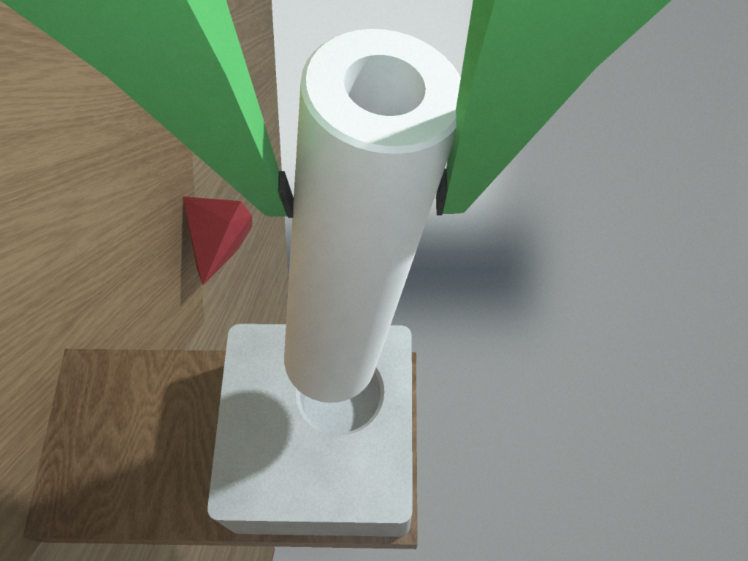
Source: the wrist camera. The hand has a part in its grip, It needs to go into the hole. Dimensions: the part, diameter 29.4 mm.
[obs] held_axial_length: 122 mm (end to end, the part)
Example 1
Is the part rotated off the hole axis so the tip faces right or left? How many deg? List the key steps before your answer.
Tip at [330, 359]
50 mm back along its center line: [345, 283]
If it were straight, that would be at [314, 292]
The difference has a component of 31.6 px right
At about 3.85 px/mm, that's 31.6 / 3.85 = 8.2 mm
Its back end leans asin(8.2 / 50) = 9° that way, so its tip points left
Final answer: left, 9°
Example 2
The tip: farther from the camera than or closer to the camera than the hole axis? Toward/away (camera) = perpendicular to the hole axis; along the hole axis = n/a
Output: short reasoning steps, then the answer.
Tip at [330, 359], hole at [340, 391]
Gap along the axis ≈ 37.3 mm
Pushed straight in, it lands at [338, 394]
Its miss has a component of 2.0 px closer to the camera
Scale that way ≈ 2.61 px/mm
Offset = 2.0 / 2.61 = 0.8 mm
Final answer: closer
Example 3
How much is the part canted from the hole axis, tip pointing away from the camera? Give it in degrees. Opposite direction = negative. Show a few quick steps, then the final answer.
Tip at [330, 359]
50 mm back along its center line: [345, 283]
If it were straight, that would be at [314, 292]
The difference has a component of 3.0 px farther from the camera
At about 3.45 px/mm, that's 3.0 / 3.45 = 0.9 mm
Its back end leans asin(0.9 / 50) = 1° that way, so its tip points closer to the camera
Final answer: -1
